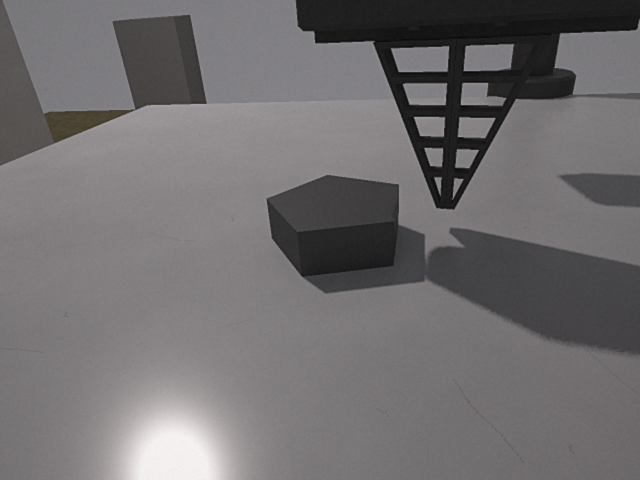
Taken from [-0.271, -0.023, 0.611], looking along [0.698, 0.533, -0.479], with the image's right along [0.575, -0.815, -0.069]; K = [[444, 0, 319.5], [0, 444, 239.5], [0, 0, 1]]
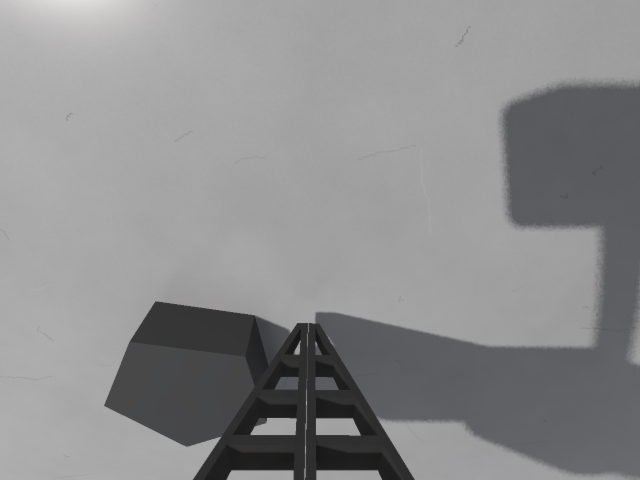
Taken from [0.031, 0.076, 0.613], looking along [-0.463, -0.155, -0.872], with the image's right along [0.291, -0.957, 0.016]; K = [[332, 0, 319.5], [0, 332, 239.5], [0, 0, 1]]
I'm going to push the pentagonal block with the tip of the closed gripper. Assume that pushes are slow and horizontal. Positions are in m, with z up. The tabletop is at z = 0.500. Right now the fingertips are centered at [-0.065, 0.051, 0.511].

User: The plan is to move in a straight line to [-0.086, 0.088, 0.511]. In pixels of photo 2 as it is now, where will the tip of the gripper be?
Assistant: [209, 345]

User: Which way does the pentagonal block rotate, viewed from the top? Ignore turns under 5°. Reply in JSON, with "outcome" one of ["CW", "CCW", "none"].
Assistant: {"outcome": "CCW"}

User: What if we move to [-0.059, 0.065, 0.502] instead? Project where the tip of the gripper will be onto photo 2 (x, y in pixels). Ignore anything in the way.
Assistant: [279, 295]

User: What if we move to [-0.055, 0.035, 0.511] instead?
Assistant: [351, 319]
